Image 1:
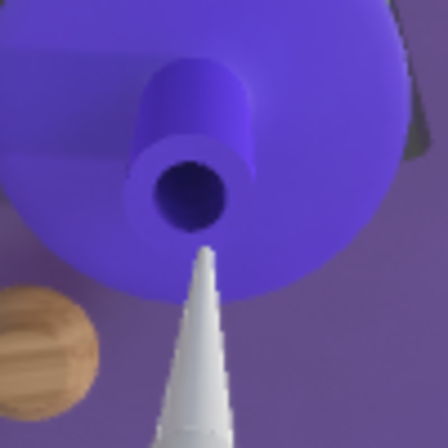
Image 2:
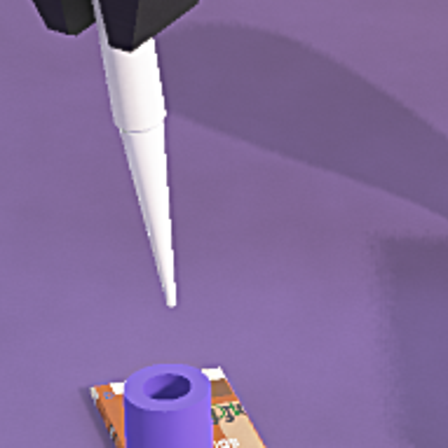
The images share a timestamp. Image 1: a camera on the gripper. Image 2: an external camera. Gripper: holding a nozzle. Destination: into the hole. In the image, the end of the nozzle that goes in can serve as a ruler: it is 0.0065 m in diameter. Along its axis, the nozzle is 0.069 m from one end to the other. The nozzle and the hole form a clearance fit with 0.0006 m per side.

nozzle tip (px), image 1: (204, 252)
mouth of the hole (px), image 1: (189, 197)
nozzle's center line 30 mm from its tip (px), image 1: (194, 435)
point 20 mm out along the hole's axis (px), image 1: (186, 264)
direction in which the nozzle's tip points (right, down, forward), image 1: [-0.01, -0.32, 0.95]
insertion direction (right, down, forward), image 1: [-0.03, -0.17, 0.99]
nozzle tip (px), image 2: (171, 303)
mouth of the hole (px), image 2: (166, 387)
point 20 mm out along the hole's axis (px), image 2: (163, 275)
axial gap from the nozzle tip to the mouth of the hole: 15.7 mm
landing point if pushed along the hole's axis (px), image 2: (174, 391)
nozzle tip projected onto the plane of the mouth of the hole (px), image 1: (206, 200)
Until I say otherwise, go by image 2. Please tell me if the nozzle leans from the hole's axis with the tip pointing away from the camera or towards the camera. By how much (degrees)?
away, 6.4°
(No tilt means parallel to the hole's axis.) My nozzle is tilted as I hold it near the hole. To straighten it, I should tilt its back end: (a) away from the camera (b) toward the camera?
a
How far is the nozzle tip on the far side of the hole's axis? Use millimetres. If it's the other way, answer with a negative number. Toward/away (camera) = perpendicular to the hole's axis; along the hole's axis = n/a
-1.3
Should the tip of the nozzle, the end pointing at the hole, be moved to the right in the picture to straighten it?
No
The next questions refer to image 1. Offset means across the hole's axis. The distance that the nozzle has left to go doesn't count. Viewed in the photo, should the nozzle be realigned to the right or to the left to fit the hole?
Left
